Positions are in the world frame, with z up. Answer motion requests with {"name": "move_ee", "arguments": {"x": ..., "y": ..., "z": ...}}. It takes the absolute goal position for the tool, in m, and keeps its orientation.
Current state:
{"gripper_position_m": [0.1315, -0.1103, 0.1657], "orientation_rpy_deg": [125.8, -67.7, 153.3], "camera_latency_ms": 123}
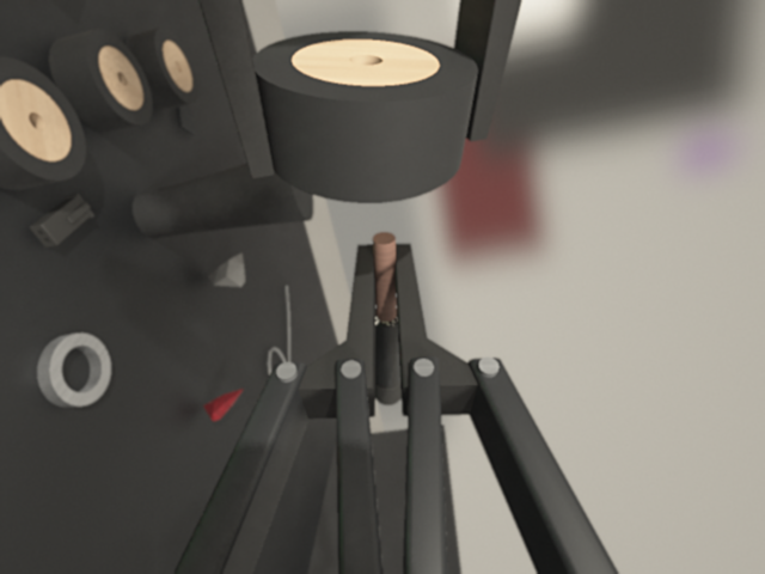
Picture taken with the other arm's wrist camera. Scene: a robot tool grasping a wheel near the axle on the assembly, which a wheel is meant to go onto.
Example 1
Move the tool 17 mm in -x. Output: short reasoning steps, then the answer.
Now at [0.1315, -0.1103, 0.1657]
Move by [-0.0170, 0.0000, 0.0000]
x: 0.1315 - 0.0170 = 0.1145
y: -0.1103 + 0.0000 = -0.1103
z: 0.1657 + 0.0000 = 0.1657
Answer: {"name": "move_ee", "arguments": {"x": 0.1145, "y": -0.1103, "z": 0.1657}}
